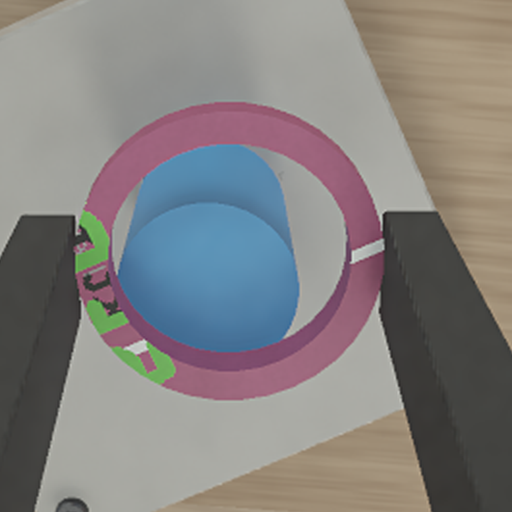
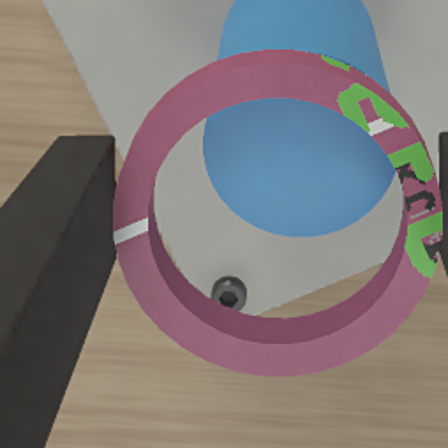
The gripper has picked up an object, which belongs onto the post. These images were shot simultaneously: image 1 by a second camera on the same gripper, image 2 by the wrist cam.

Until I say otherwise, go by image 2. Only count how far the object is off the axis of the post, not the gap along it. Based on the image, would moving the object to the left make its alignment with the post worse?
Yes
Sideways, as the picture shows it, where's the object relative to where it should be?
Too far left
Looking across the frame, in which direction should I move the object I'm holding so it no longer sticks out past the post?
To the right.
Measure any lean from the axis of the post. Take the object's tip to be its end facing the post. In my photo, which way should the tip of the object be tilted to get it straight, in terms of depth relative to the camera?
Toward the camera
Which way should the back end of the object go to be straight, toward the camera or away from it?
Away from the camera, by 2°.
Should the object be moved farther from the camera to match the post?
No
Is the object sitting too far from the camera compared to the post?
Yes
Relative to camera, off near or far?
Far
